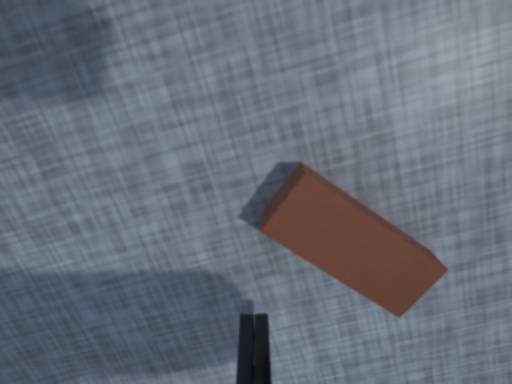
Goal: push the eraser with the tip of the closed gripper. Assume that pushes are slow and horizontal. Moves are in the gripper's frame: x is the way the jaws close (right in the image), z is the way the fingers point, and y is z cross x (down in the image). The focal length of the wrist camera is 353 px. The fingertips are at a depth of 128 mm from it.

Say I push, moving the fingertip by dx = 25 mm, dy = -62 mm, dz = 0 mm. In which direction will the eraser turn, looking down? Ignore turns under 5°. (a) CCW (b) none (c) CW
c
